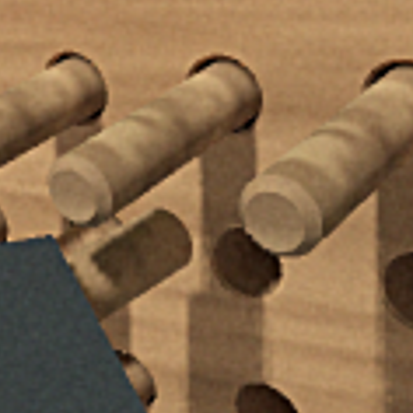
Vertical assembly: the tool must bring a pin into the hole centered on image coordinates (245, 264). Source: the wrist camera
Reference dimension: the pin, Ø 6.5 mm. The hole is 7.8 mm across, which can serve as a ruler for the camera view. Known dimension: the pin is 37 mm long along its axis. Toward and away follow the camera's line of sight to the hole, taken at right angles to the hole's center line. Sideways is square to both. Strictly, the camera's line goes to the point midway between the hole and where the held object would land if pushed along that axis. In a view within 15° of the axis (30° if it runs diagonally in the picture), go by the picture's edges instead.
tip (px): (171, 235)
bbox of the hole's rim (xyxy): [212, 229, 280, 298]
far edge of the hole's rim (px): (223, 282)
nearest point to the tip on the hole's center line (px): (209, 296)
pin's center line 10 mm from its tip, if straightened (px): (114, 280)
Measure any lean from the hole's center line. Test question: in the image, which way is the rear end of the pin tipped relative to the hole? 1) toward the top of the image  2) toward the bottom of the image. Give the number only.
1
